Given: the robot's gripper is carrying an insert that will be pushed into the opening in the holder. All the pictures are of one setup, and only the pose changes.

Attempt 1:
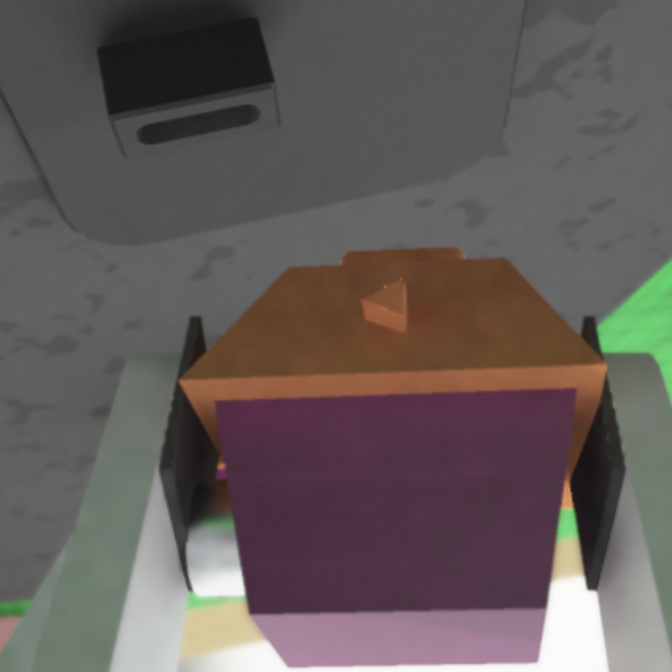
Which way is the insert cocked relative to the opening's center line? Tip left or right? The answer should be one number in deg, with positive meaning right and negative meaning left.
14.6
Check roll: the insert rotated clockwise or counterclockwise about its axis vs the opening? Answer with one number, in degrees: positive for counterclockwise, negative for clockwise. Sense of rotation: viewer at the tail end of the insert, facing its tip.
4.6
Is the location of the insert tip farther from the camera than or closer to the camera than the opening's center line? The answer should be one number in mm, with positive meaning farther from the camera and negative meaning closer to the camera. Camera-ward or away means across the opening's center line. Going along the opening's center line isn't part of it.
-0.3
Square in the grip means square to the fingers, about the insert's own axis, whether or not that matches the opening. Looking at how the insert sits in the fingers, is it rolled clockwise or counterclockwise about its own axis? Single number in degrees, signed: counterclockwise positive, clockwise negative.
4.6

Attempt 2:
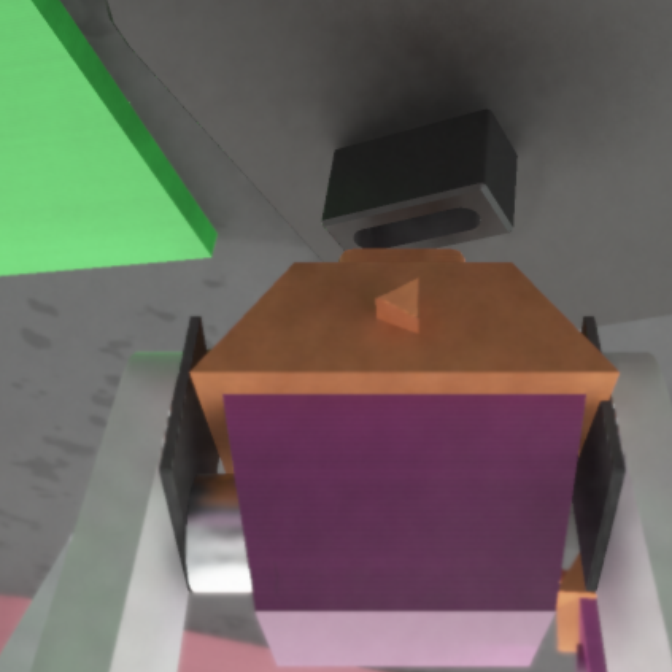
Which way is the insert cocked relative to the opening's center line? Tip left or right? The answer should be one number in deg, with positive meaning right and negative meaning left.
-6.3
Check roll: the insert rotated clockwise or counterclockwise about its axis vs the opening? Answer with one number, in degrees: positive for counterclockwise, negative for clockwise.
-27.2
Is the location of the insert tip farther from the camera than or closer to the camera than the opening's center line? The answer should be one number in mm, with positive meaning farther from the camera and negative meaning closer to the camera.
2.0
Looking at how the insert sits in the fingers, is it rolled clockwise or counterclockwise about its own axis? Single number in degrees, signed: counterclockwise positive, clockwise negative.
0.0

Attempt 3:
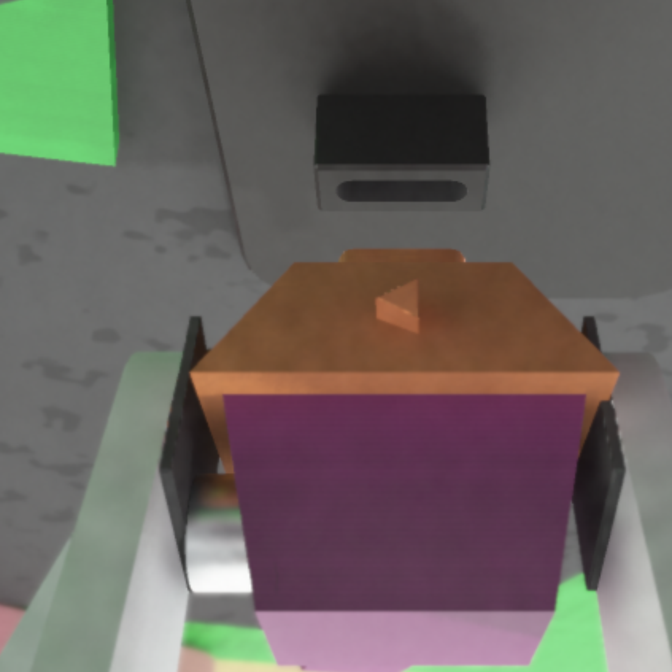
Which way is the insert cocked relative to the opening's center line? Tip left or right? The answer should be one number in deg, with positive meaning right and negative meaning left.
0.0
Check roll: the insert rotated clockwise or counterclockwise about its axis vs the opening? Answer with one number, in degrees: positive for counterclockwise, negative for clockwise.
0.0
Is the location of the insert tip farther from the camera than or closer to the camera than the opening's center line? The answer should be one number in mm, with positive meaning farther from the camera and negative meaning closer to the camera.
0.0
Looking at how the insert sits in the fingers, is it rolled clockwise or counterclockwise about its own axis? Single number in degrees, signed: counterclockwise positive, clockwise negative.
0.0

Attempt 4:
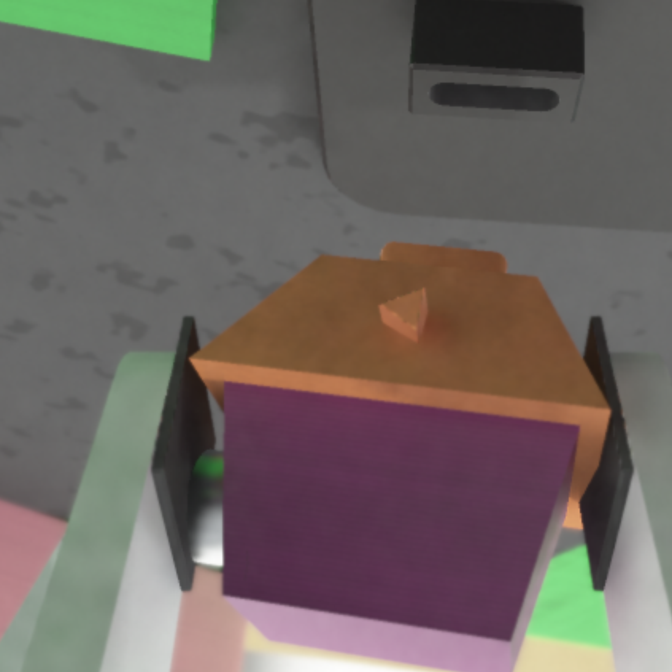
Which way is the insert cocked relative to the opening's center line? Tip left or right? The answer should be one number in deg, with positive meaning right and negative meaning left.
5.5
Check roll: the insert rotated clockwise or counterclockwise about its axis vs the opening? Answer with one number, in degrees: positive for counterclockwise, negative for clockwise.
5.3
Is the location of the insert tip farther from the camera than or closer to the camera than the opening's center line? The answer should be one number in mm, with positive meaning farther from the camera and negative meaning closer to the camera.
2.7
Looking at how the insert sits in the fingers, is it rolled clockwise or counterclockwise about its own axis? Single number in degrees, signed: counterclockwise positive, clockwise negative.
5.7

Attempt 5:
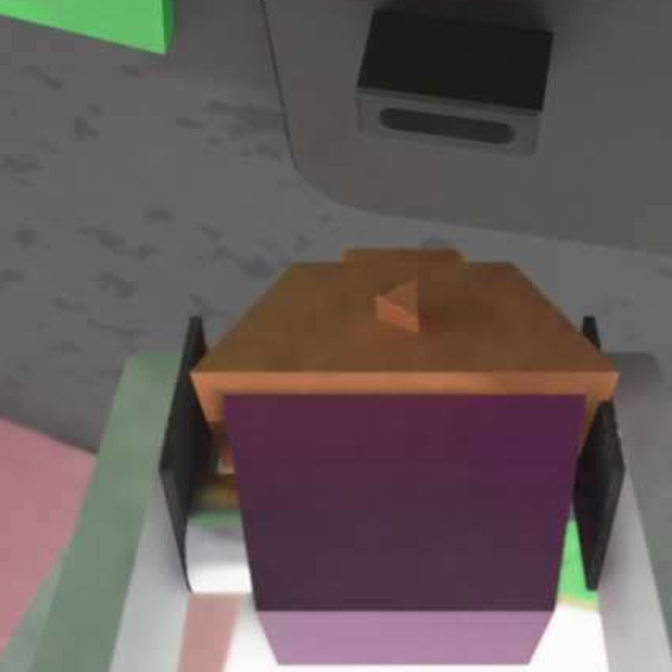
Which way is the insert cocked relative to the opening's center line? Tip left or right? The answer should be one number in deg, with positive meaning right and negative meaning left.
-9.4
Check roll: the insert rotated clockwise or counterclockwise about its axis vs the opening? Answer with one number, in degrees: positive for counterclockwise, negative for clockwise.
-0.6
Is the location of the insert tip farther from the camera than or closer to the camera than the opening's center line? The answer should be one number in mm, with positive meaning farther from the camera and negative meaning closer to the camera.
6.6
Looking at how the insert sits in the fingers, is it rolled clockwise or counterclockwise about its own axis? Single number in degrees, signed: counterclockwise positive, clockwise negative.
0.0

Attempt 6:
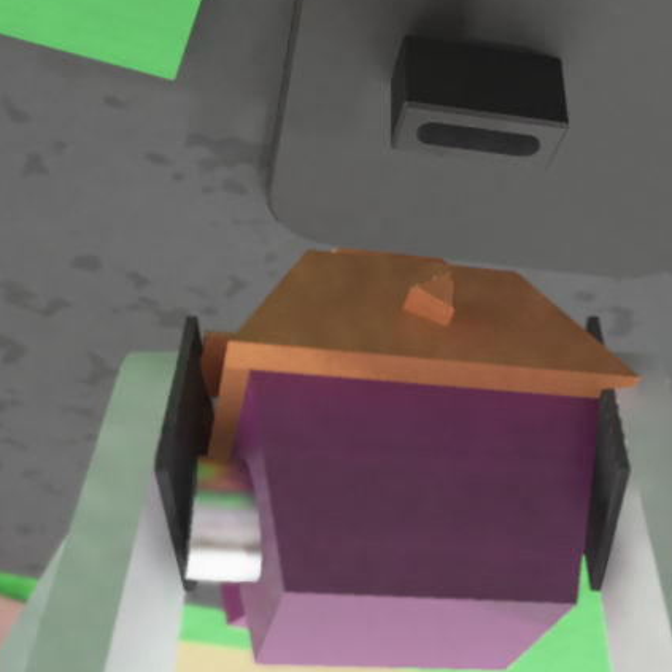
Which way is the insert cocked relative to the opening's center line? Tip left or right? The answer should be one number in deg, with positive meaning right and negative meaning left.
-2.4
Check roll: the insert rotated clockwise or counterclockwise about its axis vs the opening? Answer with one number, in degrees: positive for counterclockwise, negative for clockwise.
-1.6
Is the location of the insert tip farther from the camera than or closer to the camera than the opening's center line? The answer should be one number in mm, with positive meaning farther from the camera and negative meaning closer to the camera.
0.7
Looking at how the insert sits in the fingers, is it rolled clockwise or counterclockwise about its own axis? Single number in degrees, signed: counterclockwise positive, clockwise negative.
-12.9

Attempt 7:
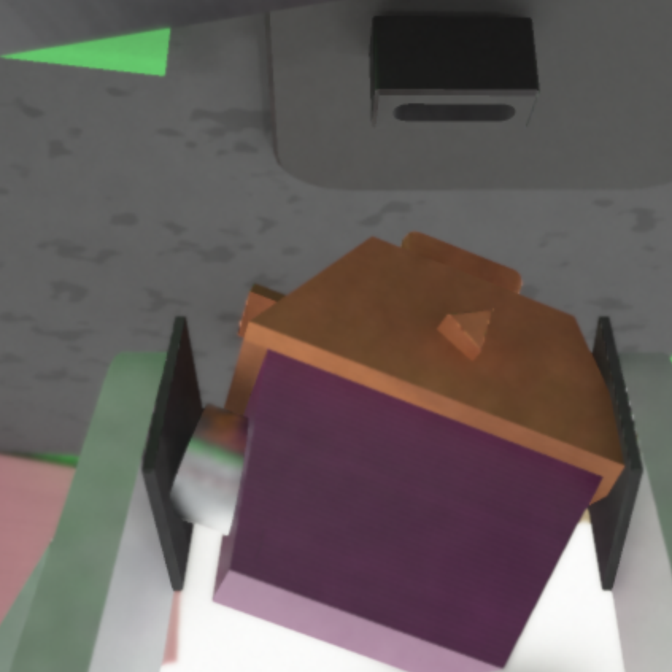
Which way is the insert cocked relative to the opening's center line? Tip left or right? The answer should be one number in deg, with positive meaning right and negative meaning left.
18.5
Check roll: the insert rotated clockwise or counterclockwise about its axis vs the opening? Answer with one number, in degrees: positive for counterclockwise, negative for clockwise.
-9.1
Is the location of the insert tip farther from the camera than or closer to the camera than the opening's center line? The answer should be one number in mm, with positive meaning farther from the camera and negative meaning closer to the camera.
-4.6
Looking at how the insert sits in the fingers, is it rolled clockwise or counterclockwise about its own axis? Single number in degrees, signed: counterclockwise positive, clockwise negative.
-14.0

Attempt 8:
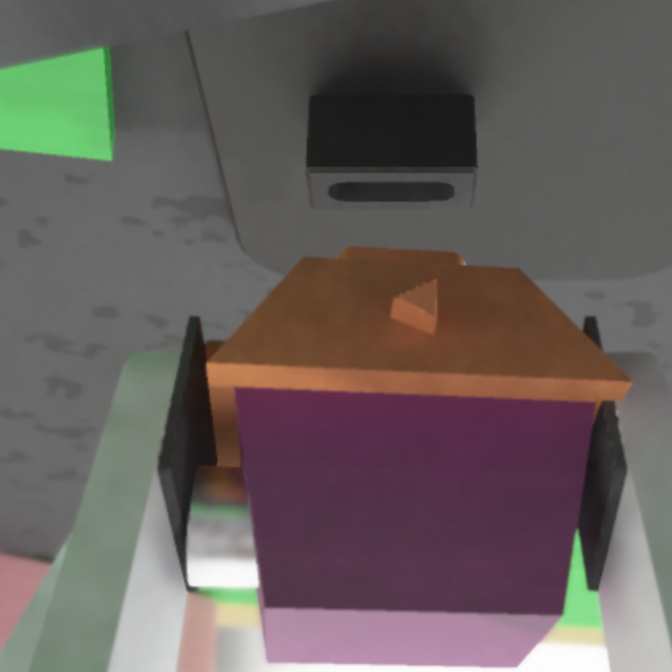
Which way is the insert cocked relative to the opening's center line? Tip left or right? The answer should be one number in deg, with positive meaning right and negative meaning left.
0.0
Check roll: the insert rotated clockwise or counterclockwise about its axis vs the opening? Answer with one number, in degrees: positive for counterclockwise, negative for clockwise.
-5.5
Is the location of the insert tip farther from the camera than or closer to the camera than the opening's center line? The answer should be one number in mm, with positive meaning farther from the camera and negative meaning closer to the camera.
-2.4
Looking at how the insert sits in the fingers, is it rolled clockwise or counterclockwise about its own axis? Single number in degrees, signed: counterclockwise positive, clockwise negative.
-5.5
